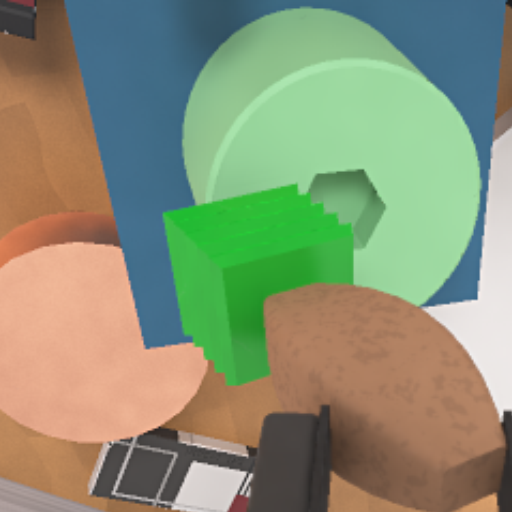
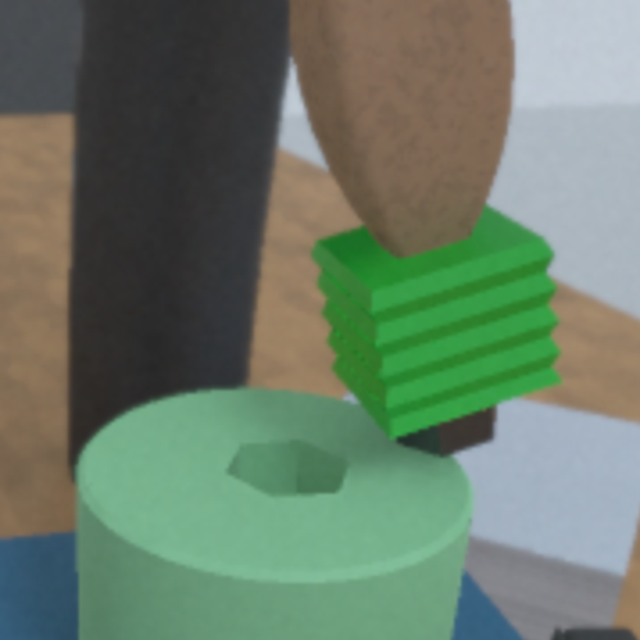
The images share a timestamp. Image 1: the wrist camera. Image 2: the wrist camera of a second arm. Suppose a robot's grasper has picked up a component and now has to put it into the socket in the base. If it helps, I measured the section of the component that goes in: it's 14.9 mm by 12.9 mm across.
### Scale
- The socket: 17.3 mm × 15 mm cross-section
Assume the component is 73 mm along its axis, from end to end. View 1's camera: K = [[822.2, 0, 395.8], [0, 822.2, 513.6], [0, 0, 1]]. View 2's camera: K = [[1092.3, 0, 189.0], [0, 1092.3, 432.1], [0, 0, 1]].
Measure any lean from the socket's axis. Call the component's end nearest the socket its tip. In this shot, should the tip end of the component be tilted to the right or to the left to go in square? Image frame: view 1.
It should be tilted to the right.
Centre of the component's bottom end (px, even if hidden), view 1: [219, 241]
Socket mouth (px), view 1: [341, 213]
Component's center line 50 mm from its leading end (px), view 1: [370, 384]
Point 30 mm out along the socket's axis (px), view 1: [389, 294]
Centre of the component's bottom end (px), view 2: [447, 428]
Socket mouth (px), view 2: [288, 467]
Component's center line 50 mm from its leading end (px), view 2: [400, 54]
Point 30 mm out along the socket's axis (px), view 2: [307, 244]
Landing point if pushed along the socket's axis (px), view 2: [443, 450]
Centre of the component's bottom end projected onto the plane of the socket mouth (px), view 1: [216, 232]

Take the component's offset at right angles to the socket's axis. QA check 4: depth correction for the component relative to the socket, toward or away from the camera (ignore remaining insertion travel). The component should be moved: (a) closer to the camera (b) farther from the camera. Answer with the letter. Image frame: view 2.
a

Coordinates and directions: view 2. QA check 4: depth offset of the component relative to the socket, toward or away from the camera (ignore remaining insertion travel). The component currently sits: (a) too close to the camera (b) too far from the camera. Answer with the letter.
b

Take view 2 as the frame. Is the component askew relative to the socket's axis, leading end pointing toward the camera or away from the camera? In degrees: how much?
Away, 7°

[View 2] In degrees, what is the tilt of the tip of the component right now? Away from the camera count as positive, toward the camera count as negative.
+7°
